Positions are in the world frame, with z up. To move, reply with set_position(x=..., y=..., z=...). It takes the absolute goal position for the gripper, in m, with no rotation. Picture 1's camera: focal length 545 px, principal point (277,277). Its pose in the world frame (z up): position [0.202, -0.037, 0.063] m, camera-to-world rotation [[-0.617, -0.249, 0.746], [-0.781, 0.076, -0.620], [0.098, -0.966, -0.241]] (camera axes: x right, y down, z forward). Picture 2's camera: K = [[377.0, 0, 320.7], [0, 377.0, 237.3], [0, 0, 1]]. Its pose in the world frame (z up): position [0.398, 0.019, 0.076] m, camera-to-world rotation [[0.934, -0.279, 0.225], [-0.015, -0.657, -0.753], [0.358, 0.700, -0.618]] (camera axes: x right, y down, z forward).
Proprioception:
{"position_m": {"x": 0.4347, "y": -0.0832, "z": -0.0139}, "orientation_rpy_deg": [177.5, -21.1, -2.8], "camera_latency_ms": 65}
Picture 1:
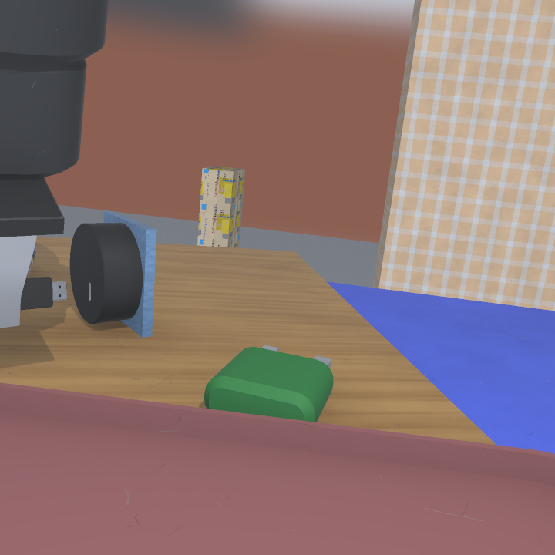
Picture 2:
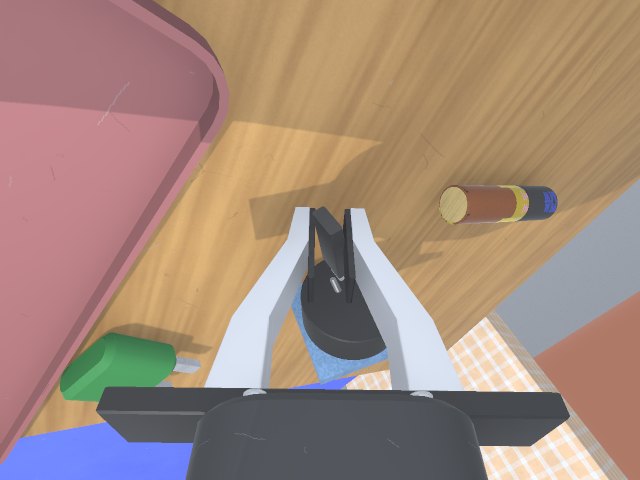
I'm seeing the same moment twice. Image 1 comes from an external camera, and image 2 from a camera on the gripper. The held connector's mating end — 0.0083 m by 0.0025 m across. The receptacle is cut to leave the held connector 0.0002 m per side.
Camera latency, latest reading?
65 ms
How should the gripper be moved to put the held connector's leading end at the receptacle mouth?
set_position(x=0.4345, y=-0.0938, z=-0.0155)
